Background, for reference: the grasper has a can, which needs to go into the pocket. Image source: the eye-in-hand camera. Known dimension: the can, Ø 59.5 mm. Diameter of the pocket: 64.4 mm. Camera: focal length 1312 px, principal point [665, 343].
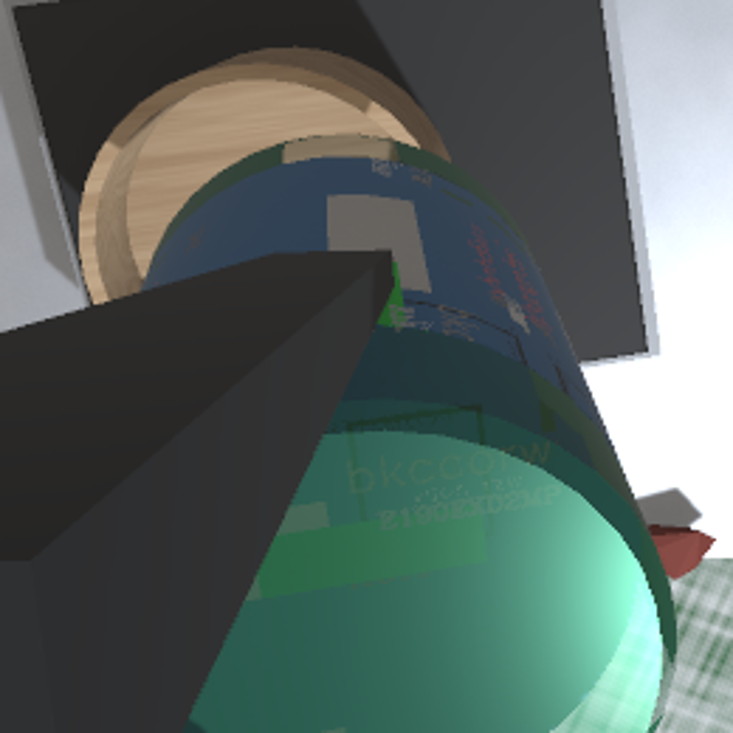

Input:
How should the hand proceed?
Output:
Tilt the can's tail end 6.0° left and 7.4° up in the image, pivoting on its leading end. Move the can 20 mm left. Then push it straight in.
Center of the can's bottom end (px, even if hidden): [349, 319]
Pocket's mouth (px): [270, 249]
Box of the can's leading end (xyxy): [158, 144, 528, 477]
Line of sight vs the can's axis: 22.6°
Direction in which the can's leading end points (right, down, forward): [-0.23, -0.40, 0.89]
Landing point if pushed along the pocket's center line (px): [377, 243]
